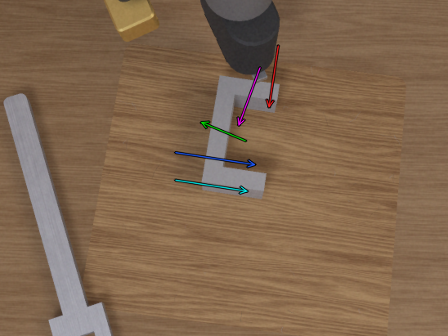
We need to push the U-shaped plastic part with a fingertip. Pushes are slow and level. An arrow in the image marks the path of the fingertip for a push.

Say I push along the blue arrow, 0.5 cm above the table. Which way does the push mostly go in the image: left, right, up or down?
right

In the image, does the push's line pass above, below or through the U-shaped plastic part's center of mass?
Below it

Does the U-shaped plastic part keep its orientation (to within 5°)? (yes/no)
no
